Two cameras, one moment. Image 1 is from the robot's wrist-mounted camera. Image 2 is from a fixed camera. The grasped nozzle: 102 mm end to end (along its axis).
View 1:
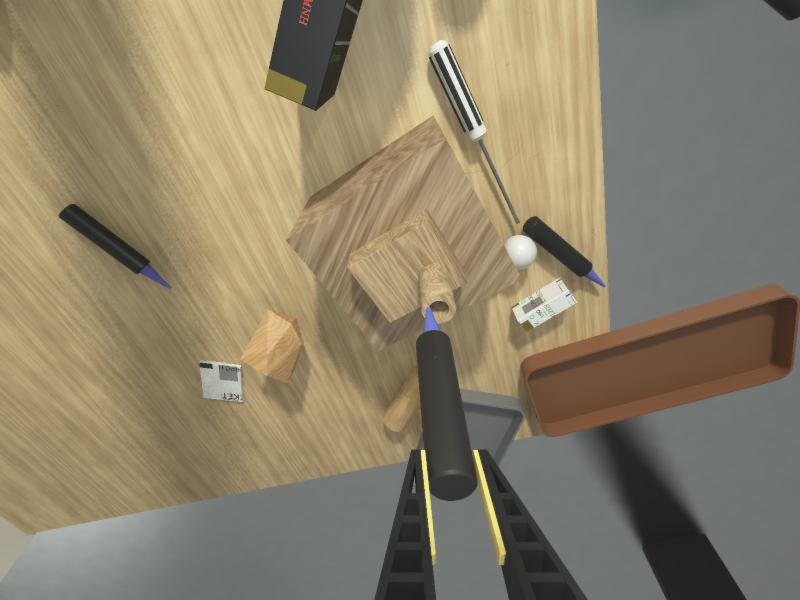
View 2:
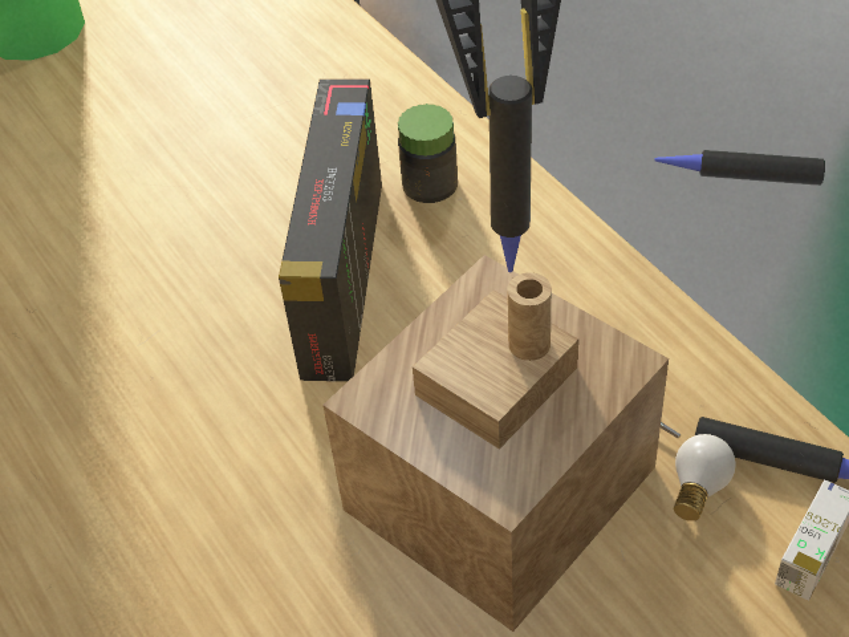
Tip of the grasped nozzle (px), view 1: x=428, y=308
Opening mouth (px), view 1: x=438, y=309
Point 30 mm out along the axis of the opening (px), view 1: x=444, y=343
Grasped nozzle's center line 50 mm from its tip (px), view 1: x=437, y=374
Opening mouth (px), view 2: x=529, y=288
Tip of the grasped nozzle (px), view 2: x=510, y=270
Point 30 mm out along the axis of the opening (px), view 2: x=529, y=240
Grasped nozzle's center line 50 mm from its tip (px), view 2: x=510, y=187
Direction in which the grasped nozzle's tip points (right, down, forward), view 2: [0.05, 0.64, 0.76]
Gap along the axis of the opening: 8.1 mm
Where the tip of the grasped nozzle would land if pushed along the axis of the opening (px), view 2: x=510, y=283
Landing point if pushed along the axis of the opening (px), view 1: x=427, y=300

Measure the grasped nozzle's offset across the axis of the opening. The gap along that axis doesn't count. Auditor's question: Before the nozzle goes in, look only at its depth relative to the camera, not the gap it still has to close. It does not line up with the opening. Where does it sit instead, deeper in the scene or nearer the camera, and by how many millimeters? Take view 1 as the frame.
Nearer the camera, 7.0 mm

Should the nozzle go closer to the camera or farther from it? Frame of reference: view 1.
Farther

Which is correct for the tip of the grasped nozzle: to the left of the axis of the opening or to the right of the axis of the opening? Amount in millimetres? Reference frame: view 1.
Left, 5.5 mm
